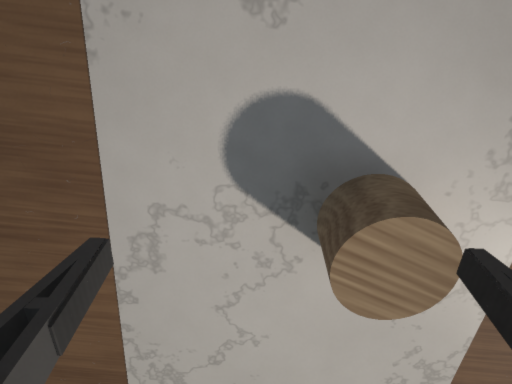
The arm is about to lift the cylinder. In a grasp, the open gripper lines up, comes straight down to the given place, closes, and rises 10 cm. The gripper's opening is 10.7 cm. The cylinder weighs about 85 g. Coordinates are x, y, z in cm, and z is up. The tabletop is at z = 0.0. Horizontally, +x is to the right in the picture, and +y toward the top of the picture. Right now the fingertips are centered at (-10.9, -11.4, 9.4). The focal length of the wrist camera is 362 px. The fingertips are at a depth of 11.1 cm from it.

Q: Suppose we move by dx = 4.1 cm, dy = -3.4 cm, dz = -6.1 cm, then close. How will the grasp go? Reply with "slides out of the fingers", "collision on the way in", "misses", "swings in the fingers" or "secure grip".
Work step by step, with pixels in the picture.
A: Open fingertips: (251, 232) and (465, 238)
Their height above the table: 3.2 cm
Way in: clear.
The fingers overlap it by 1.4 cm from their tips.
Width at the pads: 5.9 cm
Once gripped, the pads press on it about 15° from head-on.
Weight: about 85 g
Center of mass: (381, 244), 1.2 cm horizontally from the middle of where it's gripped
The pads can hold that.
Answer: secure grip
